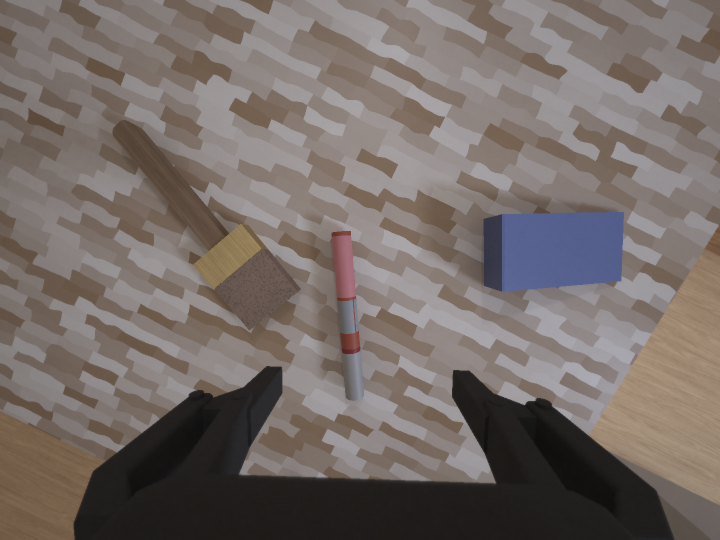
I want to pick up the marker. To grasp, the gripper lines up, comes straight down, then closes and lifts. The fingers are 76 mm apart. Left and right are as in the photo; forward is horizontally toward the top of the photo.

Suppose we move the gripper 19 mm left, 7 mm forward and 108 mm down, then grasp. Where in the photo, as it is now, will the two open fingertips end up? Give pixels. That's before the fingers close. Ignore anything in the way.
(301, 309) and (389, 310)

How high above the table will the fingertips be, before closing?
2 mm

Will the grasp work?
Yes

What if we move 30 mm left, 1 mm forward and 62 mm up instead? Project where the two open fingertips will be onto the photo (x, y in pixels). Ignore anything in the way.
(48, 520) and (403, 534)

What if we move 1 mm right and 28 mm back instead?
(285, 438) and (451, 443)

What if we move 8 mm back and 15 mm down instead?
(292, 380) and (442, 384)

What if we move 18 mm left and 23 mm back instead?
(246, 427) and (411, 431)

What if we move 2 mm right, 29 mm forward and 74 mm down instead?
(318, 290) and (423, 291)

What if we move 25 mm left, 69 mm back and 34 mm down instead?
(262, 460) and (388, 464)

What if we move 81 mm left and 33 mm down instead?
(164, 349) and (293, 352)
